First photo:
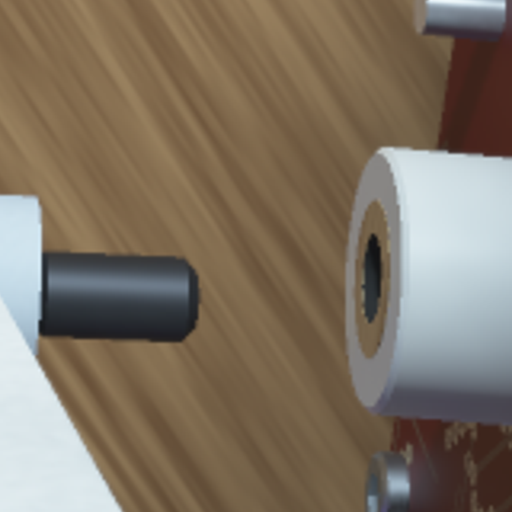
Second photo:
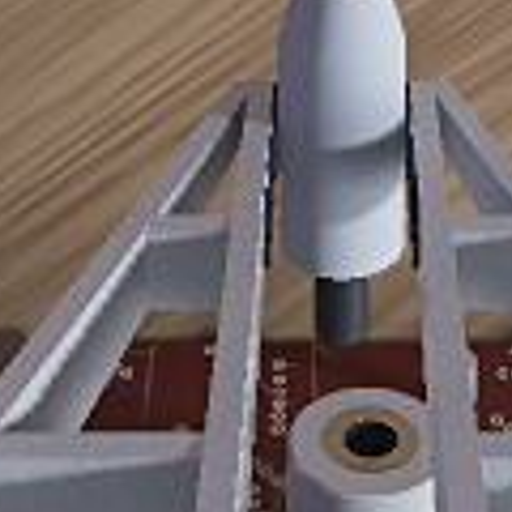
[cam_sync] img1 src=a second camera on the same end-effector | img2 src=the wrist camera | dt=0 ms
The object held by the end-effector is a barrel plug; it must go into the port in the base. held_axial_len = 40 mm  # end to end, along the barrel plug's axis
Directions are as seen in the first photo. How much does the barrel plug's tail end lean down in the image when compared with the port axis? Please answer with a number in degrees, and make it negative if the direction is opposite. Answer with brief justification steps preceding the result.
Leading end at (194, 300)
10 mm back along its center line: (45, 293)
If it were straight, that would be at (46, 288)
The difference has a component of 5.8 px down in the image
At about 15.68 px/mm, that's 5.8 / 15.68 = 0.4 mm
Its tail end leans asin(0.4 / 10) = 2° that way, so its leading end points up in the image
Answer: 2
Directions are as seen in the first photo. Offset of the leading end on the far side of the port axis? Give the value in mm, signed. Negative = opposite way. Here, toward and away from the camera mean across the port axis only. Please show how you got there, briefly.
The first photo: leading end at (194, 300), port at (372, 278)
The second photo: leading end at (341, 334), port at (370, 439)
Let g be the gap along the axis, d the offset away from the first photo's camera, and s the offset downward in the first photo
s ≈ 2.4 mm
In the first photo it looks 11.7 mm out along the axis: 0.97 g + 0.23 d = 11.7
In the second photo it looks -3.4 mm across the axis (right is positive): -0.51 d - 0.86 s = -3.4
Solving: g = 11.4 mm, d = 2.6 mm
Answer: 2.6
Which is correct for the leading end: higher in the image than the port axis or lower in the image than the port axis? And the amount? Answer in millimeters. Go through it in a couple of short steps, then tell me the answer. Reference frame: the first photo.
Leading end at (194, 300), port at (372, 278)
Gap along the axis ≈ 11.4 mm
Pushed straight in, it lands at (361, 314)
Its miss has a component of 36.7 px down in the image
Scale that way ≈ 15.58 px/mm
Offset = 36.7 / 15.58 = 2.4 mm
Answer: Lower, 2.4 mm
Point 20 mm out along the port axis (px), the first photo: (73, 253)
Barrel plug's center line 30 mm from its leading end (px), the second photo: (341, 70)
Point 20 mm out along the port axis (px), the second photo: (376, 268)
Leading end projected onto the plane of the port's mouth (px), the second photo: (338, 430)
